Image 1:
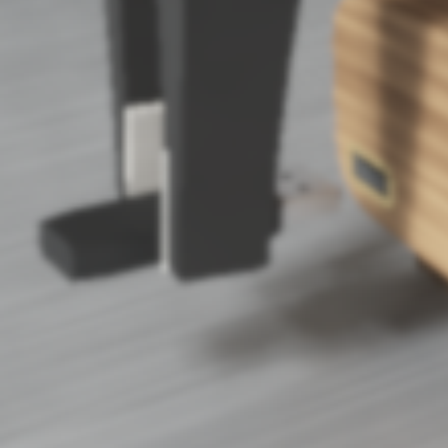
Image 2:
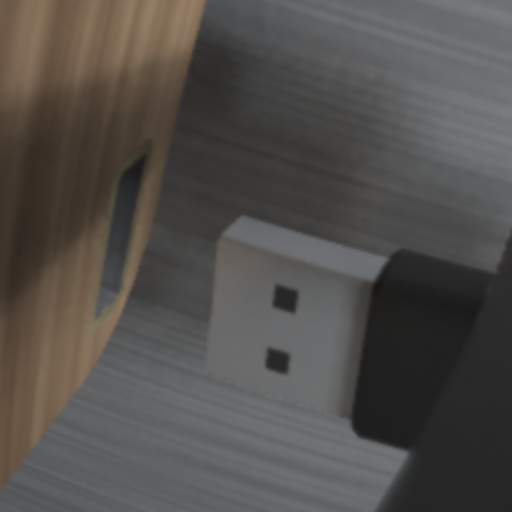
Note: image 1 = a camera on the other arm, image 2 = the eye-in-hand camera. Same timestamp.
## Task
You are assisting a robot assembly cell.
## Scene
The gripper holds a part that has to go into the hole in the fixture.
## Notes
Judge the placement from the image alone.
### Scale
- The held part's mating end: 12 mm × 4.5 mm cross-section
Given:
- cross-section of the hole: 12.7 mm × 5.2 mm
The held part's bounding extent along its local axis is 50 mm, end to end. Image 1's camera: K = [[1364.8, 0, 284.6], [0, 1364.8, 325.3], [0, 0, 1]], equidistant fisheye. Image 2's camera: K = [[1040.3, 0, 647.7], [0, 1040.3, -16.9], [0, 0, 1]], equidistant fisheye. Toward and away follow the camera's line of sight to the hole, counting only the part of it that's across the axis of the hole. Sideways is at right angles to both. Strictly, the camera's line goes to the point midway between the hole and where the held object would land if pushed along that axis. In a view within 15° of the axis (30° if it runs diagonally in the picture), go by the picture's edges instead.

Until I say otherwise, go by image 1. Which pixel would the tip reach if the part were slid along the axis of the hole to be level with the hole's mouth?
(364, 177)
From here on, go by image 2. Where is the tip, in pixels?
(221, 294)
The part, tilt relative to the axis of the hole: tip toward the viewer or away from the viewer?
away
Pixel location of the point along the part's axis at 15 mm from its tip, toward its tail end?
(411, 352)
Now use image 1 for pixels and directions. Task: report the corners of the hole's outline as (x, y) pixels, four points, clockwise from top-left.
(351, 148), (388, 173), (389, 201), (352, 175)
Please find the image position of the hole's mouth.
(369, 174)
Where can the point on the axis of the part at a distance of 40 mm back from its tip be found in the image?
(111, 237)
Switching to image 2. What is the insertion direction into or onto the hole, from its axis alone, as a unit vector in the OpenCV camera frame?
[-0.93, -0.33, -0.12]
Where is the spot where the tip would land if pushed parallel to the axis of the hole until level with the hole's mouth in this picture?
(120, 254)
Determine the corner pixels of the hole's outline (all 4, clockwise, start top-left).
(119, 174), (147, 150), (119, 292), (93, 323)
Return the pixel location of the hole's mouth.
(118, 237)
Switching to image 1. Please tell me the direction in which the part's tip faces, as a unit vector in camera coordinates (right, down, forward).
[0.83, -0.24, 0.50]
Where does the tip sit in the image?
(321, 188)
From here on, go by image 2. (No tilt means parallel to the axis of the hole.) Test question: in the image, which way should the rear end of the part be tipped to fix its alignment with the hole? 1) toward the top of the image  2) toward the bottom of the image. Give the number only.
2
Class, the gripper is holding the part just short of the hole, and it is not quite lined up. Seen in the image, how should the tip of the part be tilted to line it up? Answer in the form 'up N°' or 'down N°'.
up 3°
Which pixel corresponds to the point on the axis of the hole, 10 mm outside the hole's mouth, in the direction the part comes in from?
(241, 286)
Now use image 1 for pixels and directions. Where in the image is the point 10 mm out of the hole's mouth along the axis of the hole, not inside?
(318, 187)
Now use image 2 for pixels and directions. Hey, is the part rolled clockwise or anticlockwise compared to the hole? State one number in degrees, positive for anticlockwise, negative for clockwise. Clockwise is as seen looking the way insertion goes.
-1
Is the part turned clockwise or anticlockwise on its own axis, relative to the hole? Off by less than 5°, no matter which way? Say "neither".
neither
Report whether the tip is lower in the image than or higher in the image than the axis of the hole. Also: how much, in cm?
lower, 0.1 cm
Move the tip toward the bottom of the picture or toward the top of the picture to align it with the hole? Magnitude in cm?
up, 0.1 cm
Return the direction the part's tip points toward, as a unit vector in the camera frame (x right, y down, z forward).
[-0.97, -0.24, -0.02]
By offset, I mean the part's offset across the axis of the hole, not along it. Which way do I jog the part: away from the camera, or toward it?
toward
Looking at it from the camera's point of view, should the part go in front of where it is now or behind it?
front
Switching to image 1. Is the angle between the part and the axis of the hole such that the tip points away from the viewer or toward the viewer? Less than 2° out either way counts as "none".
away
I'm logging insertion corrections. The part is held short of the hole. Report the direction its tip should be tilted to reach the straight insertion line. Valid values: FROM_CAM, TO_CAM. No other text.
TO_CAM
